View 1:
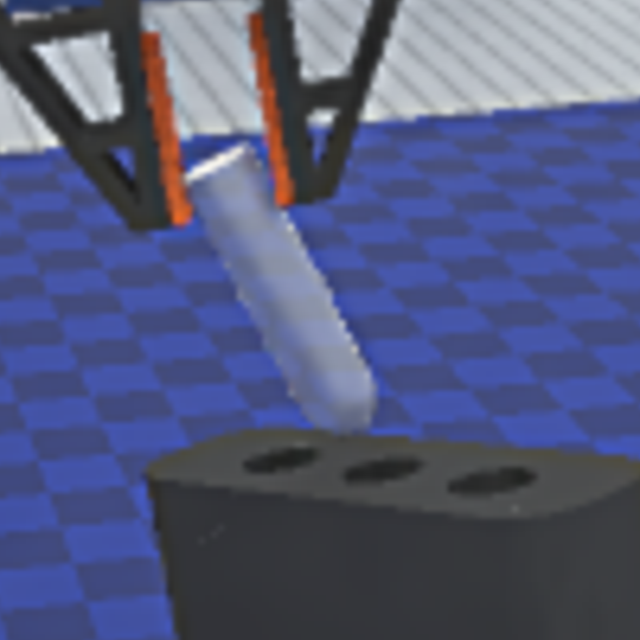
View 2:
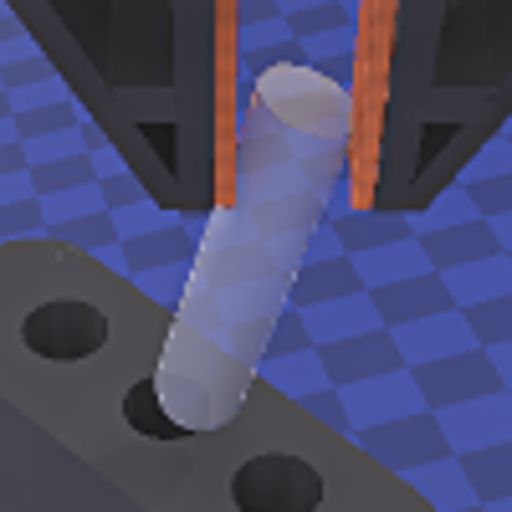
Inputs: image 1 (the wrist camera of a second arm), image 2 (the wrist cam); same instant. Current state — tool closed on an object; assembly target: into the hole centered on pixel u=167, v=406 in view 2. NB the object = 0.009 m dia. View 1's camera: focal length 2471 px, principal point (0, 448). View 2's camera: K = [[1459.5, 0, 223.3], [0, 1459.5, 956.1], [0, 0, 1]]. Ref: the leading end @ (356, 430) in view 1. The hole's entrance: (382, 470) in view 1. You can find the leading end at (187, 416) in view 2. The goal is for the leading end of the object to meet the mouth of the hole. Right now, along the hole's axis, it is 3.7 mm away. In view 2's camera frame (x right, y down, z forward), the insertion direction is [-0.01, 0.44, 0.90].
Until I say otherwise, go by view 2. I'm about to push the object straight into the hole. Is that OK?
No. Swing the object's rear end 18° left, pivoting on its leading end. Shift the object 0.002 m left and 0.005 m to the far side. Then push it straight in.
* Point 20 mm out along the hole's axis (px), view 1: (353, 298)
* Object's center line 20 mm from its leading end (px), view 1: (275, 278)
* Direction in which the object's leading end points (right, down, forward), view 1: [0.48, 0.85, 0.19]
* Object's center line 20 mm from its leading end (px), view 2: (251, 252)
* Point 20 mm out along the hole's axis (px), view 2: (162, 241)
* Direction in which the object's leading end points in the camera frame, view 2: [-0.31, 0.44, 0.84]
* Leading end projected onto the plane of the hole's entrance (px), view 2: (188, 443)
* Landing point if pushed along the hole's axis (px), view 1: (361, 461)
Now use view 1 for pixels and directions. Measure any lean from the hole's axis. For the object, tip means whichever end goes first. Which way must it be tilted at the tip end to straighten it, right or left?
left
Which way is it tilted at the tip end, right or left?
right
